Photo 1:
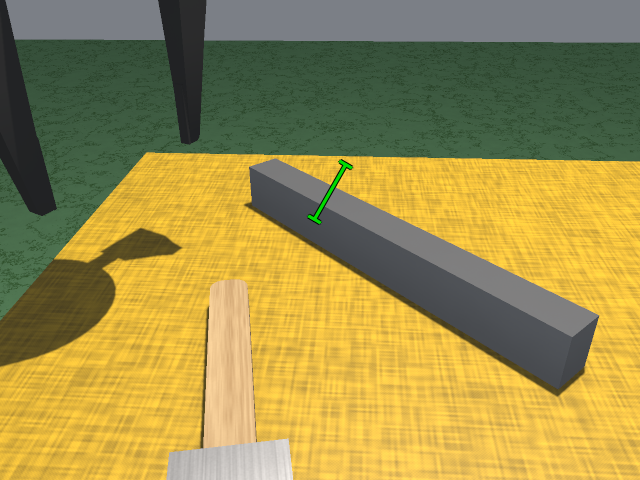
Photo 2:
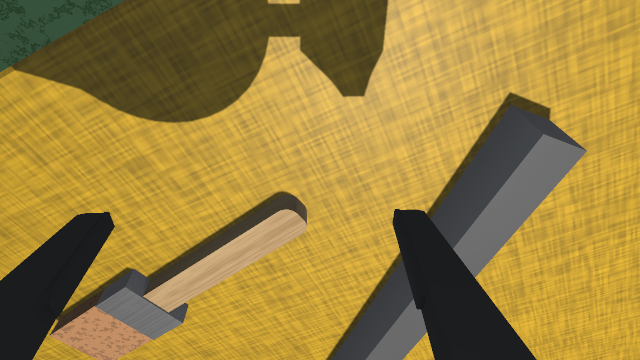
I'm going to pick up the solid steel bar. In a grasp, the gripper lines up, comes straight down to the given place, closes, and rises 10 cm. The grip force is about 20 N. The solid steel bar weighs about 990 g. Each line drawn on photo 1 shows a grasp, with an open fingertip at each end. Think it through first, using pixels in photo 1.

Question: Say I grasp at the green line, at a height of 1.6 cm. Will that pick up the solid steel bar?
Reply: Open fingertips: [314, 219] and [345, 164]
Way in: a finger hits the solid steel bar at [316, 203].
Answer: No
